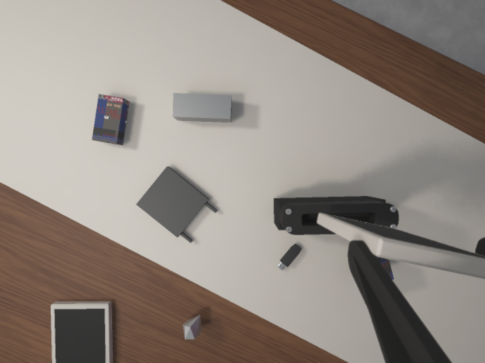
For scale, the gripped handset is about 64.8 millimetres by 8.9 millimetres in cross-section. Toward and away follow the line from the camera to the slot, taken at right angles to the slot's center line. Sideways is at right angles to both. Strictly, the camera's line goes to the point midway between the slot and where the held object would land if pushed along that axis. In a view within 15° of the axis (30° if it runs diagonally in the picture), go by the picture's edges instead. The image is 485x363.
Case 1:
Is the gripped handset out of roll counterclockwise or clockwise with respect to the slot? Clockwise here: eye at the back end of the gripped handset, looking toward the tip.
Clockwise
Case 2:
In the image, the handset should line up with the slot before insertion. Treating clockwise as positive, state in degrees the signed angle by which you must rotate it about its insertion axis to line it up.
-13°
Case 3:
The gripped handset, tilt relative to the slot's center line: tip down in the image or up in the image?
Down
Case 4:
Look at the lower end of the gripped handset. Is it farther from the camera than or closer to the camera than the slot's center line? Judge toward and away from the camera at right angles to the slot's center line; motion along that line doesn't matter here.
Farther
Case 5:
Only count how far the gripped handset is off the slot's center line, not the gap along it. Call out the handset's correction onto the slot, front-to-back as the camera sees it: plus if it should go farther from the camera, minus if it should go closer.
-6 mm
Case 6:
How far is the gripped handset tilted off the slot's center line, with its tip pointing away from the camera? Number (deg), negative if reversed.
1
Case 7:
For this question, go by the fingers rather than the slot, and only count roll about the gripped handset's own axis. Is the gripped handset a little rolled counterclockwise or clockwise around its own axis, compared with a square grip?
Clockwise
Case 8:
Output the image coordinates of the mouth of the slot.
[338, 219]
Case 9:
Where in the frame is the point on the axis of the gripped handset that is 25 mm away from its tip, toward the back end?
[369, 231]
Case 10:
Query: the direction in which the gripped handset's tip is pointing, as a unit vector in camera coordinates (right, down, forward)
[0.00, 0.00, 1.00]
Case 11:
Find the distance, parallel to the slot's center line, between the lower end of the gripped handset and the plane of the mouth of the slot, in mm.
26 mm
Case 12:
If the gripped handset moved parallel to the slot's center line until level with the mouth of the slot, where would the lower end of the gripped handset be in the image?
[345, 220]
